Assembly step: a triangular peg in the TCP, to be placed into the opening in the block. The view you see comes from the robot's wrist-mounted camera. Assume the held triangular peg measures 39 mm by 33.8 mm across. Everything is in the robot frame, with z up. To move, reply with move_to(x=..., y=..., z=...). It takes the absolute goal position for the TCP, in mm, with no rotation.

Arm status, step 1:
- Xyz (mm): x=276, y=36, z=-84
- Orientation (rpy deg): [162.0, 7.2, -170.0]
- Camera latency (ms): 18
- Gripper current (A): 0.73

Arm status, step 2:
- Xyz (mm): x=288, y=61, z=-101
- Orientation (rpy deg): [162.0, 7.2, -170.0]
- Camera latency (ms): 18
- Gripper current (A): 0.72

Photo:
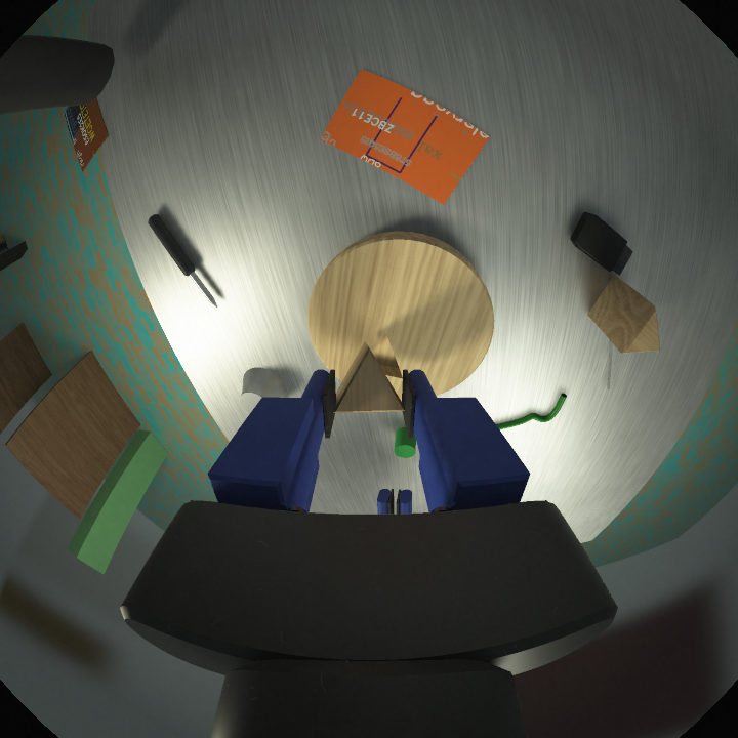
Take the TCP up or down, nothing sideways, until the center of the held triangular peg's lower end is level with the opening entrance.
move_to(x=288, y=61, z=-117)
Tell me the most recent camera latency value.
18 ms
